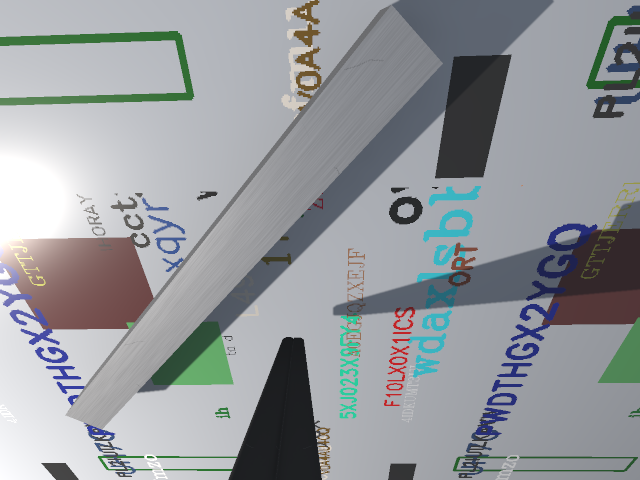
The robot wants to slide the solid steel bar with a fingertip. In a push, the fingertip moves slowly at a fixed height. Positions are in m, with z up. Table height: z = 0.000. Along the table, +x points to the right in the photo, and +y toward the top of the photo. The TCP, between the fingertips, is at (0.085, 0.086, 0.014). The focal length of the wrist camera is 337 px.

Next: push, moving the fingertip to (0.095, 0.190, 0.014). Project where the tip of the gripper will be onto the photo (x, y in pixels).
(310, 106)

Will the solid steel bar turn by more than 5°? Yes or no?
Yes
